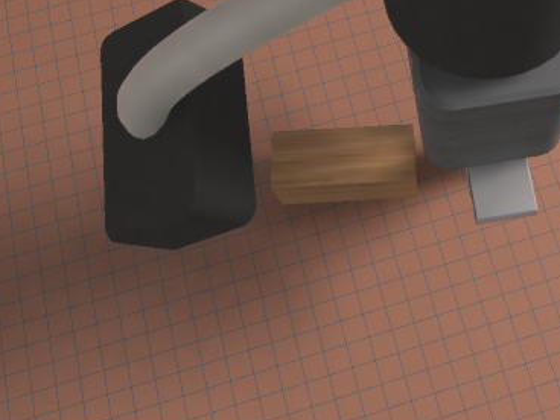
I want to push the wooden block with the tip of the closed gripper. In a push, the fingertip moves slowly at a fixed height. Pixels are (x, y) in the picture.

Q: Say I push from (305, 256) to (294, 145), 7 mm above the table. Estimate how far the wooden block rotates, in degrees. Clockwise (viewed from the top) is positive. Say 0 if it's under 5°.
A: 52
